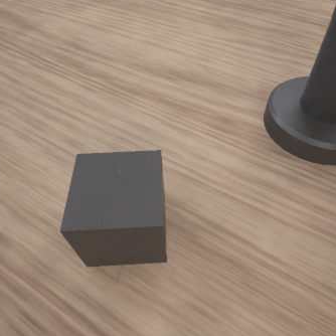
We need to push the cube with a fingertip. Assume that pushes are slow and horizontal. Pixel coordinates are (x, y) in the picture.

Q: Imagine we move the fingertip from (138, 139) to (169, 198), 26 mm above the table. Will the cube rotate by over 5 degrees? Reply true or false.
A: true

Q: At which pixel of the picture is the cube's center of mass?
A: (123, 209)

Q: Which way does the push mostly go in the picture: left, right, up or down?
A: down
